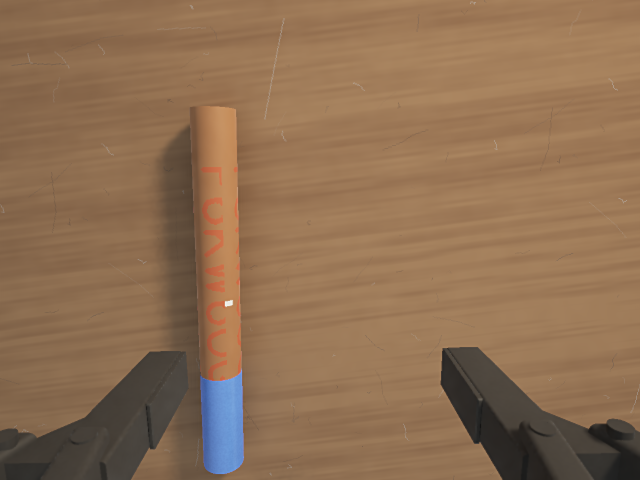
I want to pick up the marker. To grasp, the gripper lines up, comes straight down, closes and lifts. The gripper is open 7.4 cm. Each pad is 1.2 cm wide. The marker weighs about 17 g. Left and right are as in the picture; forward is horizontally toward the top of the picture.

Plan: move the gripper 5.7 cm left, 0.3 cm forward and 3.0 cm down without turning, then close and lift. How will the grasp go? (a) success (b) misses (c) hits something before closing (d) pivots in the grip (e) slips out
b

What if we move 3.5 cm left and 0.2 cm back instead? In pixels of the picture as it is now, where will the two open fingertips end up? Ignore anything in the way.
(67, 375) and (323, 372)

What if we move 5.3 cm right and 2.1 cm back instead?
(369, 431) and (612, 427)

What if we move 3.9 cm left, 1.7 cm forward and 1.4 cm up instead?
(9, 334) and (306, 330)

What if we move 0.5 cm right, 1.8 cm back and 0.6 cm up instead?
(201, 439) and (461, 435)
